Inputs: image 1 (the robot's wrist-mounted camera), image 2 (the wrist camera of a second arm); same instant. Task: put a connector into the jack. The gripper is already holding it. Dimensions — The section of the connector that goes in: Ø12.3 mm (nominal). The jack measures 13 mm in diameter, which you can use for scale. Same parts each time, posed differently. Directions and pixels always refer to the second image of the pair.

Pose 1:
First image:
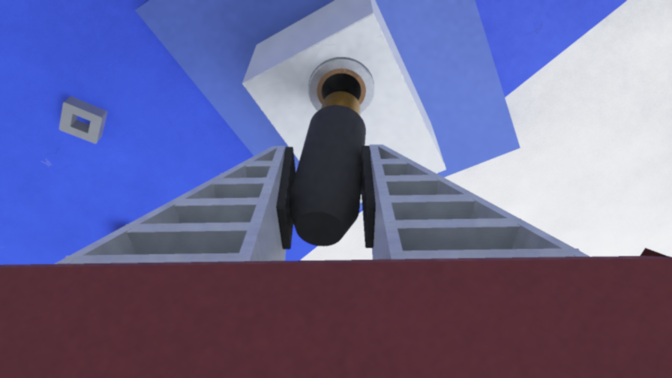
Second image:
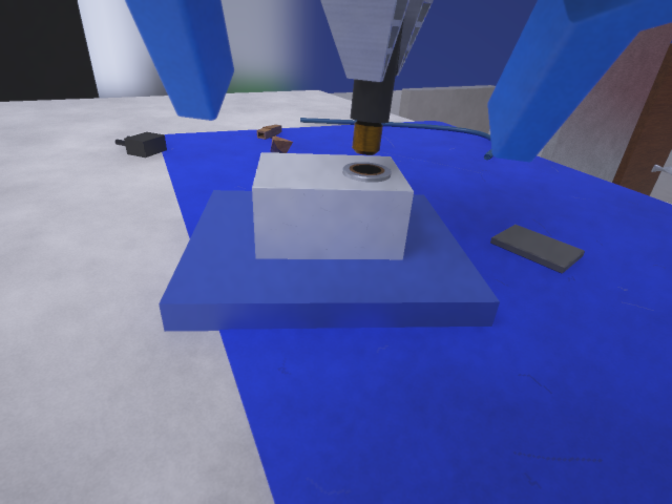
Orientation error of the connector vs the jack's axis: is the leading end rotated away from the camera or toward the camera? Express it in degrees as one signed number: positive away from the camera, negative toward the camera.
-5
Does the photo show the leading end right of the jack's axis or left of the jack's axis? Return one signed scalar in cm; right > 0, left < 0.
-0.14
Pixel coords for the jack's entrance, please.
(366, 169)

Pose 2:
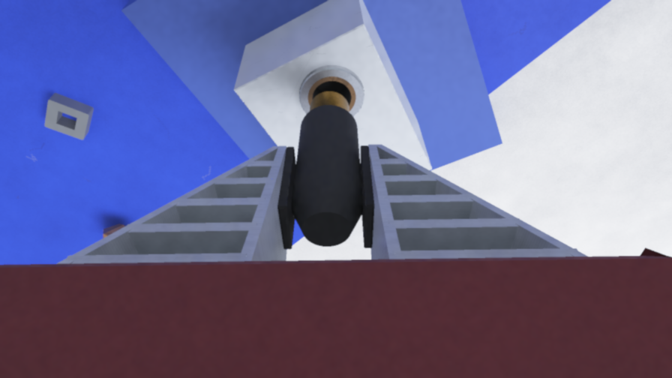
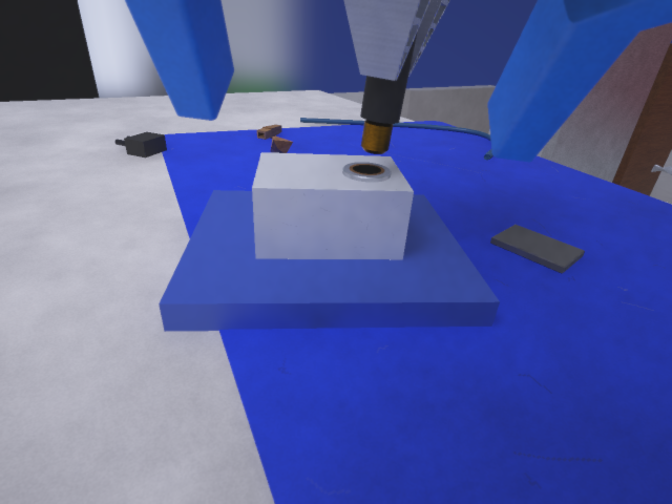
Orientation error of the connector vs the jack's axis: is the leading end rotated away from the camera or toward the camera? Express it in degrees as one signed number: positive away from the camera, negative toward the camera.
-1
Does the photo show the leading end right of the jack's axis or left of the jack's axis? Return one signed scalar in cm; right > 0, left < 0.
0.23
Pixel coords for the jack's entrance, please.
(366, 169)
